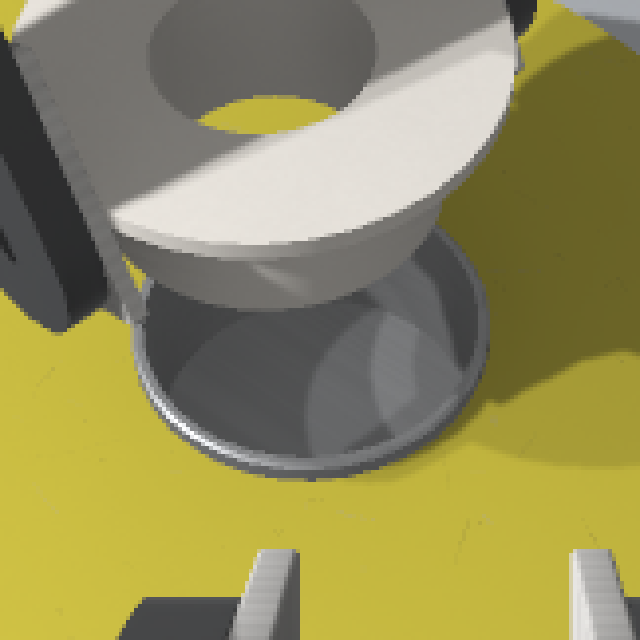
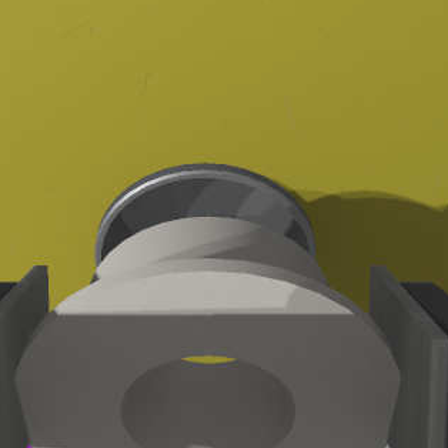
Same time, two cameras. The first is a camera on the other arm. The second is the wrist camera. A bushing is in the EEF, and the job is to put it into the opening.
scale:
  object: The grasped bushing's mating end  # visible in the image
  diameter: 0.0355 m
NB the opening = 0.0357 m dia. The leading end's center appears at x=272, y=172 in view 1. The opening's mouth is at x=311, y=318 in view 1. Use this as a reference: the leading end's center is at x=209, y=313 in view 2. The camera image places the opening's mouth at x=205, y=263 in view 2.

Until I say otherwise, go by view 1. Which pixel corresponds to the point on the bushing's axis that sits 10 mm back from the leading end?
x=266, y=104

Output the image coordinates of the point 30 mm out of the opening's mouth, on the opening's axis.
x=299, y=124

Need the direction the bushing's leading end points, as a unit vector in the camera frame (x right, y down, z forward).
[-0.02, 0.63, 0.77]

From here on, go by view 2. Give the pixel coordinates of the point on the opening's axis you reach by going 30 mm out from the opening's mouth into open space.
x=202, y=413

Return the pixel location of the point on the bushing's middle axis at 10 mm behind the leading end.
x=208, y=368

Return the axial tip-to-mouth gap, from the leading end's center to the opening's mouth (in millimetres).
17.5

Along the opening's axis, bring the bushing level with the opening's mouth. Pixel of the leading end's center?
x=210, y=236

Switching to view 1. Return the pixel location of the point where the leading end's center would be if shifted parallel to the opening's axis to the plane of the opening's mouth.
x=280, y=281

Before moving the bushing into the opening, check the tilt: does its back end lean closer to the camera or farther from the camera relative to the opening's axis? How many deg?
0 degrees

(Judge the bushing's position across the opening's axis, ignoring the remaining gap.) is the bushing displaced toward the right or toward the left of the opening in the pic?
toward the left

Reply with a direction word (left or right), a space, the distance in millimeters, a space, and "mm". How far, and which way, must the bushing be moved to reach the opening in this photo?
right 3.0 mm

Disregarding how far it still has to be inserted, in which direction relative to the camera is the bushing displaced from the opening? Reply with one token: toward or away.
away

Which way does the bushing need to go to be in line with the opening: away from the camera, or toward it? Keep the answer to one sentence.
It needs to go toward the camera.
